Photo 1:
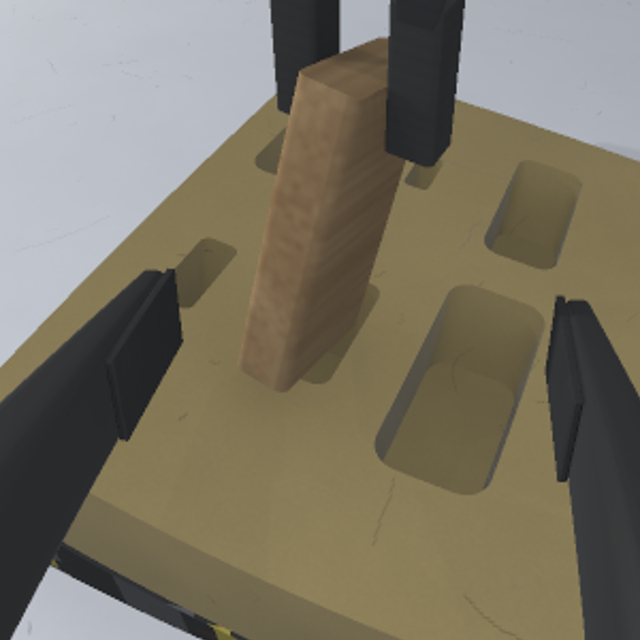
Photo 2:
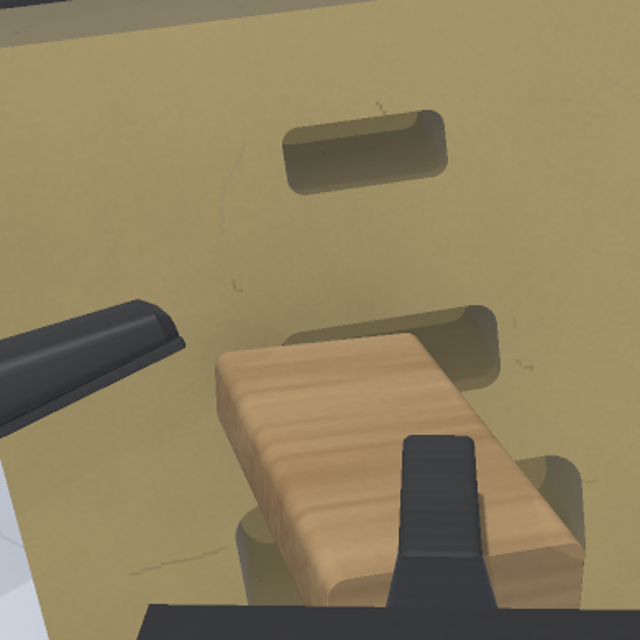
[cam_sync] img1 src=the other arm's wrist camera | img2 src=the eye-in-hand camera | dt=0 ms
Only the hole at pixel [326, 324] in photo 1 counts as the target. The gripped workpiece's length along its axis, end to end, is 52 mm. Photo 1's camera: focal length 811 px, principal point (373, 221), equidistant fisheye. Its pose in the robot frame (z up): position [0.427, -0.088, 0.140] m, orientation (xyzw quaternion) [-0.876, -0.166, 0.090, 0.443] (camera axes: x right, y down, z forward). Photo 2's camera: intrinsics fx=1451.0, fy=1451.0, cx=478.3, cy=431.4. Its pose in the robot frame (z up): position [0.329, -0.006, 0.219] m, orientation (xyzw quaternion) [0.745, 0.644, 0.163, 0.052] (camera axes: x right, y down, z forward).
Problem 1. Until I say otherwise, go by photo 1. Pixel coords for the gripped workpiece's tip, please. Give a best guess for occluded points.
(299, 341)
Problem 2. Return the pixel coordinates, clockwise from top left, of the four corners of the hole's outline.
(328, 267), (384, 288), (324, 389), (262, 363)
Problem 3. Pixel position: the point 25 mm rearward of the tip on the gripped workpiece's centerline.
(330, 223)
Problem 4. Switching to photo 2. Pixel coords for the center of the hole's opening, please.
(392, 360)
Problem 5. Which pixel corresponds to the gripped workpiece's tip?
(319, 377)
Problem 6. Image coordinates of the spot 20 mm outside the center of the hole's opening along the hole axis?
(416, 426)
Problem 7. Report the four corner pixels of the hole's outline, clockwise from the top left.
(277, 335), (495, 301), (502, 385), (290, 419)
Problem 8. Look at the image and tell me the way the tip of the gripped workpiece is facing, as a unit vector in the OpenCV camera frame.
[-0.35, -0.45, 0.82]
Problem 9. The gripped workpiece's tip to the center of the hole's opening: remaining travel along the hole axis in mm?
4.1 mm
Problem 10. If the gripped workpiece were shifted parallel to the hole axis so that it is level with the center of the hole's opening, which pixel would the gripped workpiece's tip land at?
(316, 365)
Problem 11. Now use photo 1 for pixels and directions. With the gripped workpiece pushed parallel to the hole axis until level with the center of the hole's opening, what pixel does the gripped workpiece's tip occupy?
(298, 357)
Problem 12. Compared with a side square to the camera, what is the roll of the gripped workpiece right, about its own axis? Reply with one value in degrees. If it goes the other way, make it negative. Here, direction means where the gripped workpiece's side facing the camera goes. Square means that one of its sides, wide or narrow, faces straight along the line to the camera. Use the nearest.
-23
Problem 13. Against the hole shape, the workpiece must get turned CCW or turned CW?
CCW
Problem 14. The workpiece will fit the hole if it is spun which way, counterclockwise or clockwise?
counterclockwise
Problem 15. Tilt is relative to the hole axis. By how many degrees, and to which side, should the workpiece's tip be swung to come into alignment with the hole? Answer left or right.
6 degrees, right
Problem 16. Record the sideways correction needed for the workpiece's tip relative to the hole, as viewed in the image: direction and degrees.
Right, 6°
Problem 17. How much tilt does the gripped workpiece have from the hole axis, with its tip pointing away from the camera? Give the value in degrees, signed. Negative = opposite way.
-7
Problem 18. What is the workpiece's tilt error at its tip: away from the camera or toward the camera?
The tip is off by 7° toward the camera.
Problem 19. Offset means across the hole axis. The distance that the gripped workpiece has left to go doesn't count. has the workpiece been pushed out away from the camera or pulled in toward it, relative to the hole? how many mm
pulled in toward the camera, 8.8 mm
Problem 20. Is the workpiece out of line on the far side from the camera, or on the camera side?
On the camera side, 8.8 mm.
